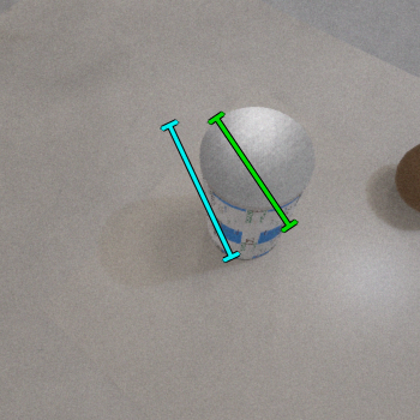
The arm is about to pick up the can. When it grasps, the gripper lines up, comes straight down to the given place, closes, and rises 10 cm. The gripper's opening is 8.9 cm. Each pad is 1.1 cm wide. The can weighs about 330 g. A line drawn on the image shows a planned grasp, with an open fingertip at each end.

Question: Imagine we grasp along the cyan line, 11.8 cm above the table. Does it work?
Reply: No
